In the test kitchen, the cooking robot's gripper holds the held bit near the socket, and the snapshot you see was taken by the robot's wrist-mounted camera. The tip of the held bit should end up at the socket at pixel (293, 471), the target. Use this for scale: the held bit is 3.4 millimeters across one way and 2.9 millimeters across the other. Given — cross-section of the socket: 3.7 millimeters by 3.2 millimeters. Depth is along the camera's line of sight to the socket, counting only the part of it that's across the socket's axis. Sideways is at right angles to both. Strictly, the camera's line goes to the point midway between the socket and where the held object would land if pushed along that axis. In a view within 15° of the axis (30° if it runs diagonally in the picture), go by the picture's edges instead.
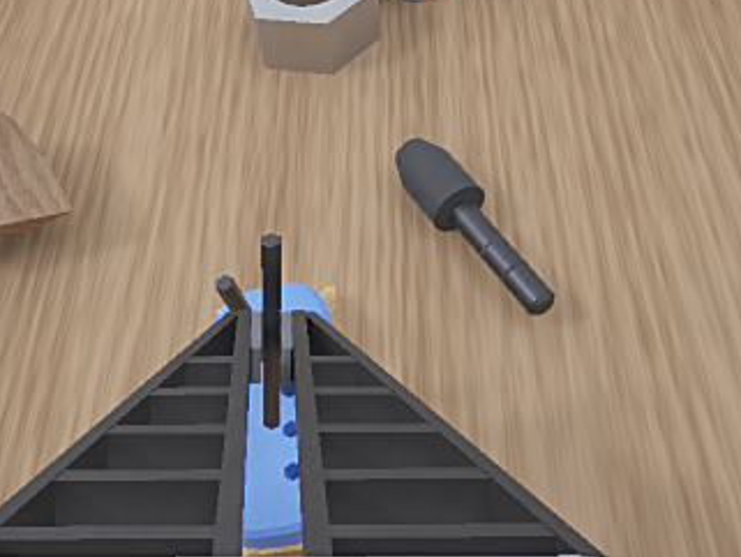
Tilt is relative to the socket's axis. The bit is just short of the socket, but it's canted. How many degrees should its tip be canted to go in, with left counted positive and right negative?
-21.9°
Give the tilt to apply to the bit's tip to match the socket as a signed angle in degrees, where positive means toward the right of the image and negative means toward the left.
+21.9°
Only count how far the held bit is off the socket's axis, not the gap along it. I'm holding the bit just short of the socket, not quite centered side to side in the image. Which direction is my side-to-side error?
Rightward.
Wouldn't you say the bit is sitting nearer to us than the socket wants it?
No
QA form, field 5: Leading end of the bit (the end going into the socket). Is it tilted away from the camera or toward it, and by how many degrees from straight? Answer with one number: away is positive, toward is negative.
-1.9°
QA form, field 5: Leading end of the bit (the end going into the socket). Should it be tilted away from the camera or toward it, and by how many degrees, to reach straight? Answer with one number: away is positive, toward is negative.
1.9°
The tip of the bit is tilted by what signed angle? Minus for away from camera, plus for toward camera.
+1.9°
